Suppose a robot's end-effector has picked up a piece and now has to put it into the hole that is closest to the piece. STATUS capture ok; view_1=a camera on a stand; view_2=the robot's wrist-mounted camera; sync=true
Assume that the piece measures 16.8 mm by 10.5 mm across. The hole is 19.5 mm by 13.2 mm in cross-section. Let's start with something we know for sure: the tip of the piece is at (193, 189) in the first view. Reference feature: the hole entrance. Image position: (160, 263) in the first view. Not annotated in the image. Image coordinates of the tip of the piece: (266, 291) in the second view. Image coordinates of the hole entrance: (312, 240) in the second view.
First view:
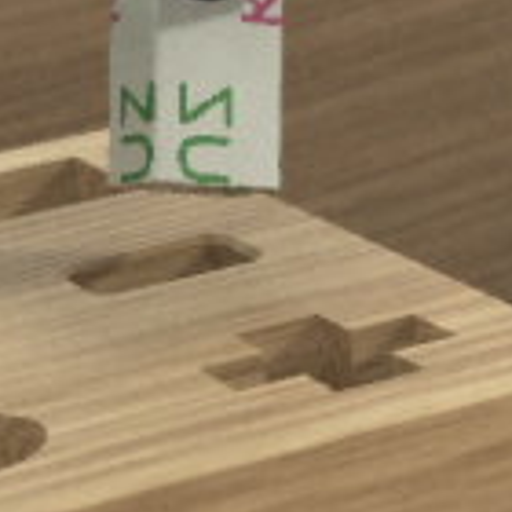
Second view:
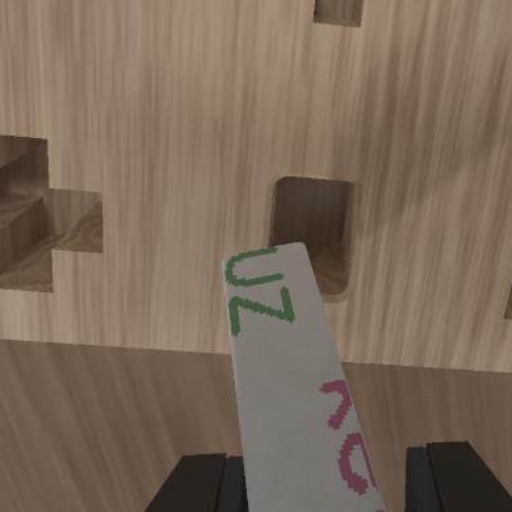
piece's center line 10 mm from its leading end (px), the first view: (195, 99)
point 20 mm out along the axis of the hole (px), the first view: (138, 91)
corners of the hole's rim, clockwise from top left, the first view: (59, 270), (215, 233), (263, 256), (103, 295)
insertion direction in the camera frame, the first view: [0.11, 0.95, 0.28]
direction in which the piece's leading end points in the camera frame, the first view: [-0.01, 1.00, -0.07]
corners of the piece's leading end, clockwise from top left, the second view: (220, 254), (305, 239), (305, 321), (232, 338)
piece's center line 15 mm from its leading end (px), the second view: (288, 404)
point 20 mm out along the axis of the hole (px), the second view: (311, 333)
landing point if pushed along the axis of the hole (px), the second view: (272, 253)
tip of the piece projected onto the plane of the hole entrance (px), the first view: (203, 268)
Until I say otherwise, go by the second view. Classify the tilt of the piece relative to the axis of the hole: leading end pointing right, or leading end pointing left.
left
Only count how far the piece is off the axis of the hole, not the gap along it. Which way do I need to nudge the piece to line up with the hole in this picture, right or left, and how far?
Right, 5.8 mm
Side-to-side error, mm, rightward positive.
-5.8 mm
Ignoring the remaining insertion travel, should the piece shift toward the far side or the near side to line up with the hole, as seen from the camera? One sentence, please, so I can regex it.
It should shift toward the near side.
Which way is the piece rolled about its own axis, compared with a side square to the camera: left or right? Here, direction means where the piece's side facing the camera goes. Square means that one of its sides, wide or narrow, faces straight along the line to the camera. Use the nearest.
right
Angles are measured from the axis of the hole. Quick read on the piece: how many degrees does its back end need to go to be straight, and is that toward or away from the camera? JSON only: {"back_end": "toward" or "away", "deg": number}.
{"back_end": "toward", "deg": 16}
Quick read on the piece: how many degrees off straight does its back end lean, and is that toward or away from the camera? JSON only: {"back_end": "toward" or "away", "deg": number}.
{"back_end": "away", "deg": 16}
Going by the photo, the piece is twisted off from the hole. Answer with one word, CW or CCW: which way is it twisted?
CCW
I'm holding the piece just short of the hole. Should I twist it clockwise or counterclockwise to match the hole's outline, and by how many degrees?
Clockwise, 8 degrees.
